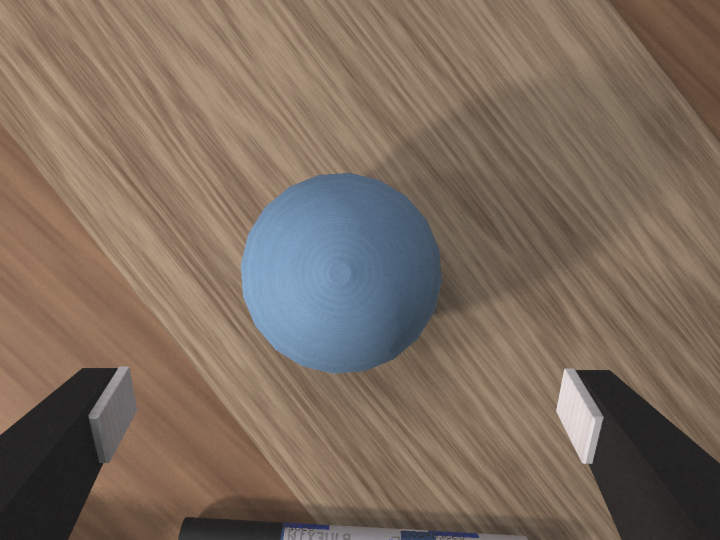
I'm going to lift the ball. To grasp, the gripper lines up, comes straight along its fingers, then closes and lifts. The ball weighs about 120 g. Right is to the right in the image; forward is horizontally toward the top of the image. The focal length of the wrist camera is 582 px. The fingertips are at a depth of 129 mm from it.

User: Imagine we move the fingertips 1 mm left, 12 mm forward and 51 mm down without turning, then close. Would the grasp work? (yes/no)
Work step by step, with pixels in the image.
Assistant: Open fingertips: [192, 317] and [497, 318]
Their height above the table: 66 mm
Way in: clear.
The fingers overlap it by 2 mm from their tips.
They meet a corner or a slope.
That's too steep for friction to hold.
Answer: no
